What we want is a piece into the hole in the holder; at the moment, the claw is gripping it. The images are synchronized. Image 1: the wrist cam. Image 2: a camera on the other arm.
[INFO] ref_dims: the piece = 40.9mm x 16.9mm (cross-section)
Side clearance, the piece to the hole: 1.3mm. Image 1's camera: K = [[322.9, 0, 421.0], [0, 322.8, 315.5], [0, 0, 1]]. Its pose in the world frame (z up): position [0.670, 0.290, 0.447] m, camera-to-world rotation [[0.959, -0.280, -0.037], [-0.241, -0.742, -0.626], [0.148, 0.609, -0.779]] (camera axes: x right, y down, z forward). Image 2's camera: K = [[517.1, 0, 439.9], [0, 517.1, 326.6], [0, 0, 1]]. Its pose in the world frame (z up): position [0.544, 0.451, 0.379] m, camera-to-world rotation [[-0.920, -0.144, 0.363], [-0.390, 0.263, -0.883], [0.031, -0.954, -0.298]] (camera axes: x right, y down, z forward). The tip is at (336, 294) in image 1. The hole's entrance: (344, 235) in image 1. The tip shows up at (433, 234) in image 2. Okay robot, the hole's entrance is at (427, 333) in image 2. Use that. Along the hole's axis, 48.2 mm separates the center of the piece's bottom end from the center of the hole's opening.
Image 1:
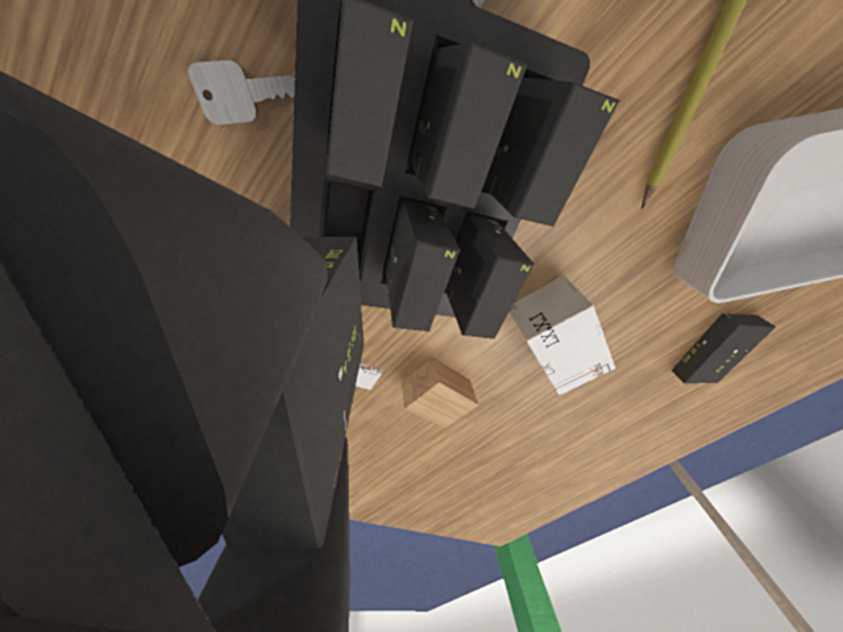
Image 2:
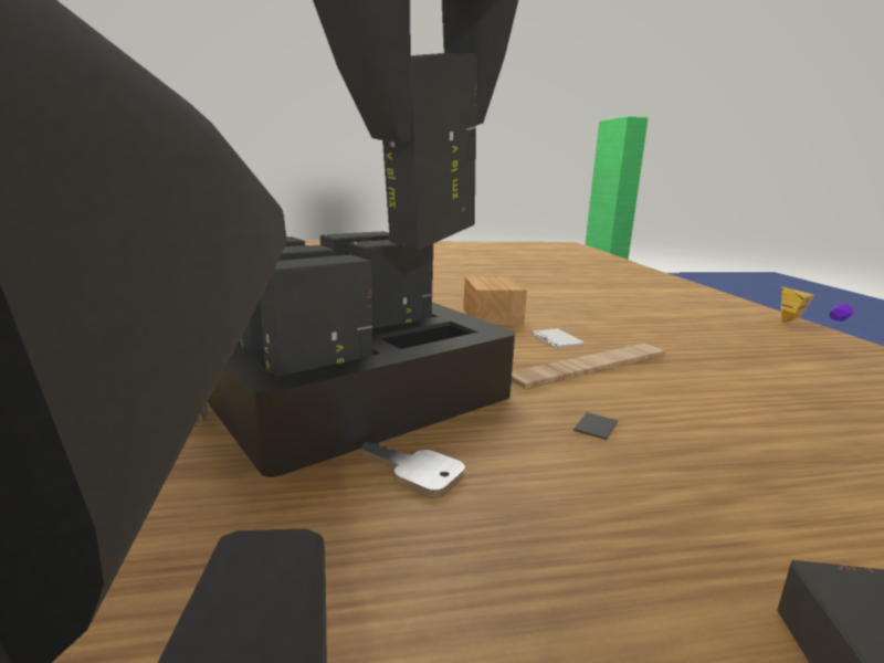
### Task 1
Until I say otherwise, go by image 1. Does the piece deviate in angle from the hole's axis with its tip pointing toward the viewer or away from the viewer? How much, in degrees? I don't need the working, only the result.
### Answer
10° away
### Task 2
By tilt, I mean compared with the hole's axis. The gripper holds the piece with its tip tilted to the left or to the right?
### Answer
The tip is tilted to the right.
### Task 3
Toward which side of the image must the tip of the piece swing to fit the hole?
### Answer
Left
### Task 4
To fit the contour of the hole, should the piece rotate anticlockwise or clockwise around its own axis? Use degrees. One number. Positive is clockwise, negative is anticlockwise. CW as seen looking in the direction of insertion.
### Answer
13
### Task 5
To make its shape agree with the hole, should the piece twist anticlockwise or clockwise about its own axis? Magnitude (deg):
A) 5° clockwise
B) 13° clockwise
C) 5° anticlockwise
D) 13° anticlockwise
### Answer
B
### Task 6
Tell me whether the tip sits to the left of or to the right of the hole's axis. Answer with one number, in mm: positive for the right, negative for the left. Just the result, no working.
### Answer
-0.9
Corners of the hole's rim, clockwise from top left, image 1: (327, 183), (373, 193), (358, 277), (319, 271)
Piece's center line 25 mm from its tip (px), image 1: (320, 327)
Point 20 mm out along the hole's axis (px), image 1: (342, 254)
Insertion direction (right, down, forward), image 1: [-0.15, -0.61, 0.78]
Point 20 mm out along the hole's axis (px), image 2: (428, 293)
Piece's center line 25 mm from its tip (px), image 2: (432, 179)
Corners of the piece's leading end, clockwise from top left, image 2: (391, 243), (447, 219), (472, 225), (418, 250)
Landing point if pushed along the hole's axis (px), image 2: (431, 333)
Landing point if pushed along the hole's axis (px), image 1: (342, 237)
